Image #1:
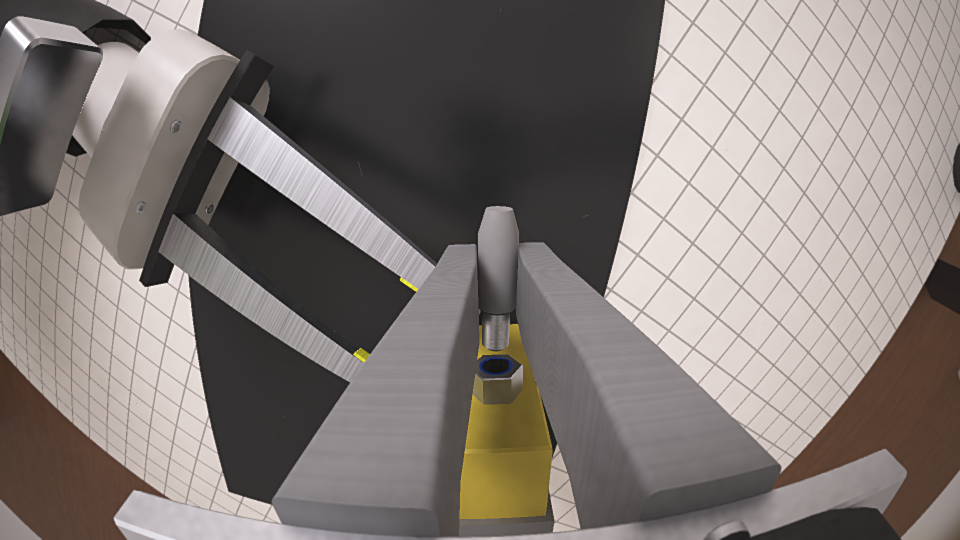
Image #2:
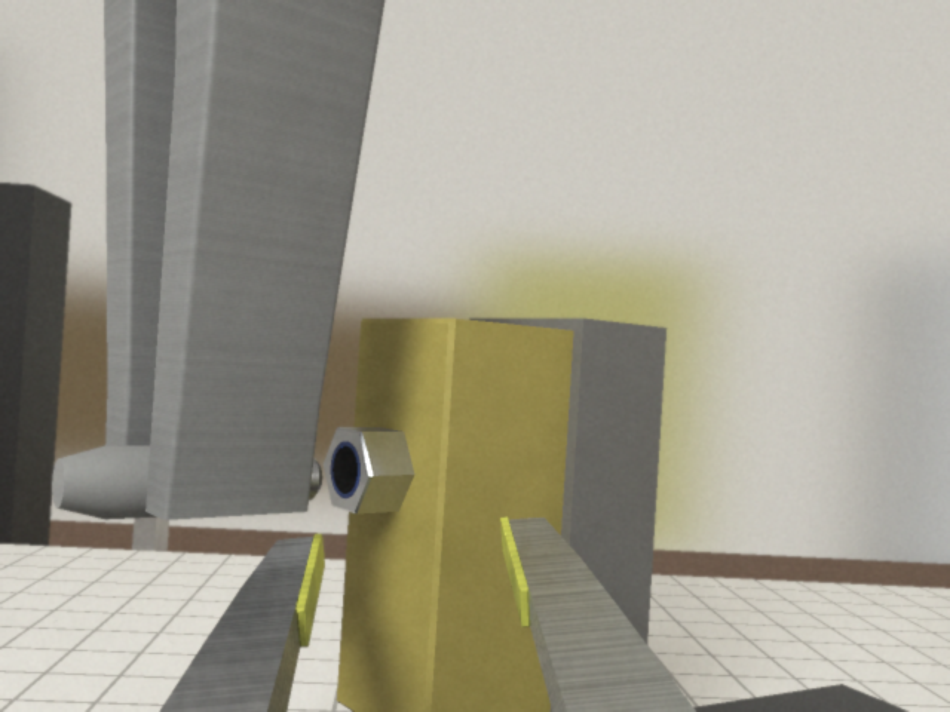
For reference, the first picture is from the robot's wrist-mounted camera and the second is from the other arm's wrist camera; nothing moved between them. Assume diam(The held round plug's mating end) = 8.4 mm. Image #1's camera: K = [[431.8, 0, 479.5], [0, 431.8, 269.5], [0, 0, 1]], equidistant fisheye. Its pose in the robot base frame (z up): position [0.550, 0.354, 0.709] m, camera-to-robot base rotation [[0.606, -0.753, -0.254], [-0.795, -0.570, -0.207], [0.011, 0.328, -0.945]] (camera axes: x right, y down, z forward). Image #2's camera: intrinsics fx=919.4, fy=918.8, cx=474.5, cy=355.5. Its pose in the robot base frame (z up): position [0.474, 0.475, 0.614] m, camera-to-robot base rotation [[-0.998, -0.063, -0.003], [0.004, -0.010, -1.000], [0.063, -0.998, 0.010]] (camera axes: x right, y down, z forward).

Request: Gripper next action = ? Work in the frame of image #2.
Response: Tilt the held round plug's back end 2 degrees toward the viewer, pivoting on its leading end. Move the held round plug 1.2 mm toward the top of the picture. Then slide it straight in.
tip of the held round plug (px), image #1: (495, 346)
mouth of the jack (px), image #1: (495, 365)
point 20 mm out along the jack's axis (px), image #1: (495, 308)
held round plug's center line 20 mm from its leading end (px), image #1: (497, 287)
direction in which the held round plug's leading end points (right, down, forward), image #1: [-0.01, 0.94, 0.33]
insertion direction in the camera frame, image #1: [0.03, 0.94, 0.33]
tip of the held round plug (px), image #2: (314, 477)
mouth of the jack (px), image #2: (345, 469)
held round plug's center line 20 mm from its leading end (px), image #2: (206, 479)
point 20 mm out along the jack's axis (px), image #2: (244, 472)
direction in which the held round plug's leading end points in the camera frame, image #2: [0.80, 0.06, 0.60]
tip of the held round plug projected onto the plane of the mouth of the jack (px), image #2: (345, 476)
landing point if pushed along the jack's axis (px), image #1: (495, 363)
